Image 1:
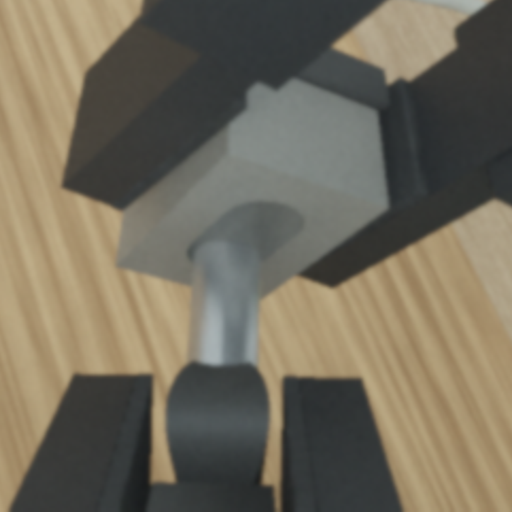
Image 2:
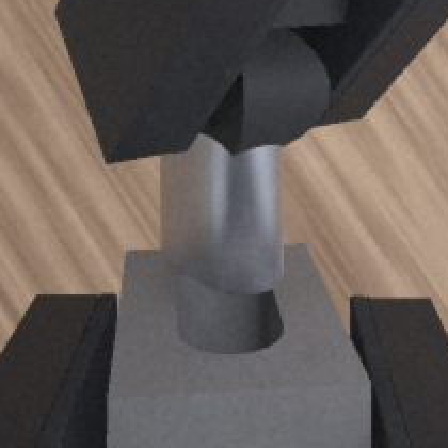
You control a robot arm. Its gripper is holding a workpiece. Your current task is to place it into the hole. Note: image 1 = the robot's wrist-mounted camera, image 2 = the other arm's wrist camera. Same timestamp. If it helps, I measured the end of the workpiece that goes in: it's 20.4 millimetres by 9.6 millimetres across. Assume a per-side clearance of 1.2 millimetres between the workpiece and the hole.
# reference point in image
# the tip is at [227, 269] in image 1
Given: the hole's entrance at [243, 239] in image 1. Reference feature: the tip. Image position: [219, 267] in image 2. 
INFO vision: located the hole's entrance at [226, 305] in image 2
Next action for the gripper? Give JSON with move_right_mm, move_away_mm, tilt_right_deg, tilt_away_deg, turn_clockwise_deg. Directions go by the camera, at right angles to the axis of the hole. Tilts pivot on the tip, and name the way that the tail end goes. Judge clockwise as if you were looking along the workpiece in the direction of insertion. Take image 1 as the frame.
{"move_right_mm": 2.3, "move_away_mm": -5.2, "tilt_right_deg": 0, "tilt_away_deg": -2, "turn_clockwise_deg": 29}

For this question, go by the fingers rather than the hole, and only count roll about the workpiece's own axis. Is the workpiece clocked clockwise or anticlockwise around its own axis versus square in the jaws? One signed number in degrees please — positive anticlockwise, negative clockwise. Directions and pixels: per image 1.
0
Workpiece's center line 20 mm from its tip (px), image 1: [220, 414]
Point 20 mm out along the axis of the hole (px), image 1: [240, 381]
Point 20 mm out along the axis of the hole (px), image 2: [228, 137]
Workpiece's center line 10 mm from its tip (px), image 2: [218, 187]
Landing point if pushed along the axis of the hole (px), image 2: [219, 284]
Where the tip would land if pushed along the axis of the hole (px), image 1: [228, 255]

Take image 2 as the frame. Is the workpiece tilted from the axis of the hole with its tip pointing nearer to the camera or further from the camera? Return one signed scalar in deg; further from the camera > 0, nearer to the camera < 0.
-2

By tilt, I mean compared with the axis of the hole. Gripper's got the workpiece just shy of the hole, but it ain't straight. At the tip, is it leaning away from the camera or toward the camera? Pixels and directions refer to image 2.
Toward
